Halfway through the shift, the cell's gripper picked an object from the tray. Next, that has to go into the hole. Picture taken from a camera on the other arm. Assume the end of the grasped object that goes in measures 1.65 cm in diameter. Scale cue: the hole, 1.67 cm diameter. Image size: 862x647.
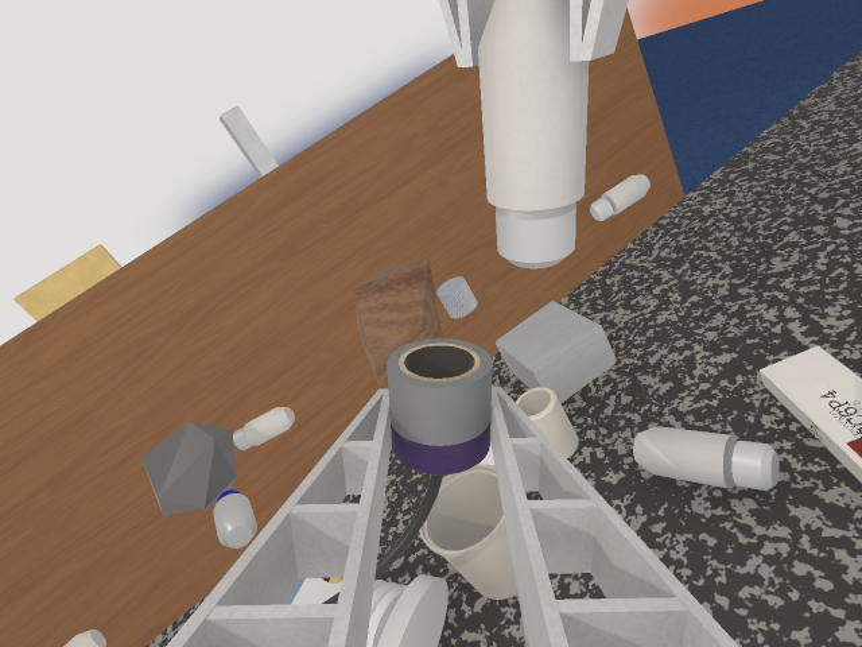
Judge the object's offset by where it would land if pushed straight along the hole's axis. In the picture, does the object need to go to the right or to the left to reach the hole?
It needs to go to the left.

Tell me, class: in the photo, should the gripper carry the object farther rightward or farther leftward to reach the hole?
It should carry it farther leftward.

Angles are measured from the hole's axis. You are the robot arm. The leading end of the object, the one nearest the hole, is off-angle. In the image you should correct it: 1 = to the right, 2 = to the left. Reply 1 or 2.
2

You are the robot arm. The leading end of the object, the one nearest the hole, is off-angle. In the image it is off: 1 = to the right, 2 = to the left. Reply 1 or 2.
1

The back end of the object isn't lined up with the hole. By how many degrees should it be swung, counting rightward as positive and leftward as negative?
+5°

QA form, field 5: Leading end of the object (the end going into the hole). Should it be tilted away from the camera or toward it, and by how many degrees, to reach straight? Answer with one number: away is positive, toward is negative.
-7°

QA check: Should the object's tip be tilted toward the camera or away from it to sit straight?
The tip should be tilted 7° toward the camera.

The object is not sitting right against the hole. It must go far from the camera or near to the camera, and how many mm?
Near to the camera, by 3 mm.

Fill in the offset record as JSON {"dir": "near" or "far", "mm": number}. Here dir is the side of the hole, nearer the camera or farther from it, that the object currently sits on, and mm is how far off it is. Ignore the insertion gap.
{"dir": "far", "mm": 3}

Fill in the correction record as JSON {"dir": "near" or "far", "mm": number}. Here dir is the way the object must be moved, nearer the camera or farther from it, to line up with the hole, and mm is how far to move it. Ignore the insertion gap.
{"dir": "near", "mm": 3}
